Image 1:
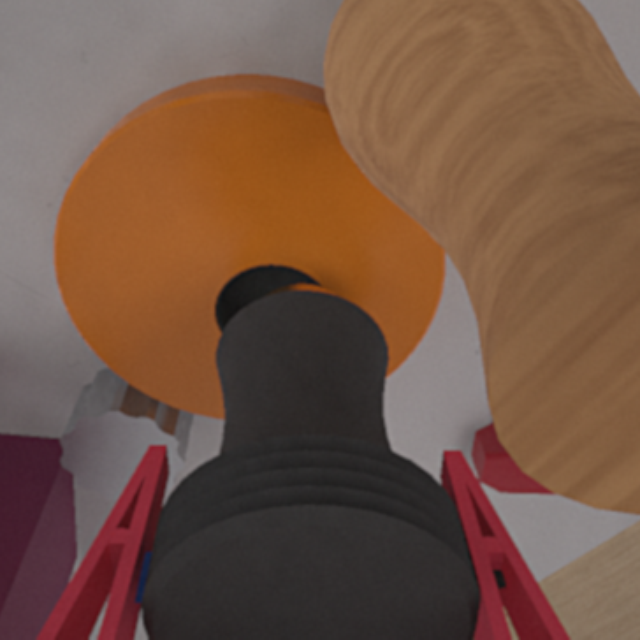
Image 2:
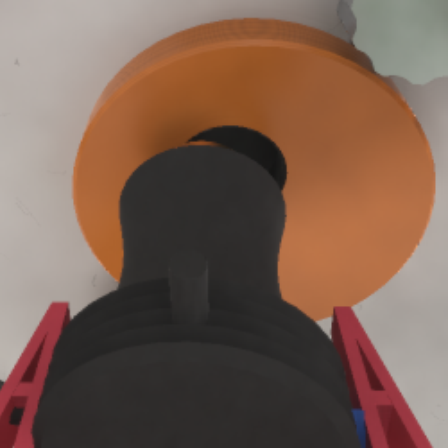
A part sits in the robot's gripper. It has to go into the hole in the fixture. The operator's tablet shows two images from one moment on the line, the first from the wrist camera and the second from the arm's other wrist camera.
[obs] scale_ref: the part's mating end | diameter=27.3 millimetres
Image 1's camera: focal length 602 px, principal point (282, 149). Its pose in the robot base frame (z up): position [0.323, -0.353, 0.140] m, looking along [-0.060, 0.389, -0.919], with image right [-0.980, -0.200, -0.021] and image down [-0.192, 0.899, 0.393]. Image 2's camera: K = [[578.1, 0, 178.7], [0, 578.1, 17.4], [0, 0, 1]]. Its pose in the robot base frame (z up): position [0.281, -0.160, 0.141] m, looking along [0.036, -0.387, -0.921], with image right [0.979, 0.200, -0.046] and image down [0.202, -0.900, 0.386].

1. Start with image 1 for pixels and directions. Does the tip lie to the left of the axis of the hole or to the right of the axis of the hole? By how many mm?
7 mm right

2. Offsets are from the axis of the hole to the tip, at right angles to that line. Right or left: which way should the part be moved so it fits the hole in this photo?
left

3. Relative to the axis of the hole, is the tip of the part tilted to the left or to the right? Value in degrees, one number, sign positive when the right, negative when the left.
-1

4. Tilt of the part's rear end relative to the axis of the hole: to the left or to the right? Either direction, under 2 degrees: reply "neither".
neither
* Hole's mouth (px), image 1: (273, 313)
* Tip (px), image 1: (301, 327)
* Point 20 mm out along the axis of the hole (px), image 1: (270, 370)
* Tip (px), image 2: (202, 182)
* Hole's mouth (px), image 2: (229, 173)
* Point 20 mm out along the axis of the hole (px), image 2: (232, 227)
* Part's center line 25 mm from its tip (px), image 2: (200, 256)
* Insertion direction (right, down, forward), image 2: [0.05, -0.39, 0.92]
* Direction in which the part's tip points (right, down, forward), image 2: [0.06, -0.38, 0.92]
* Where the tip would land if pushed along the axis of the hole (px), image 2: (202, 171)
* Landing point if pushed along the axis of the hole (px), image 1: (300, 315)
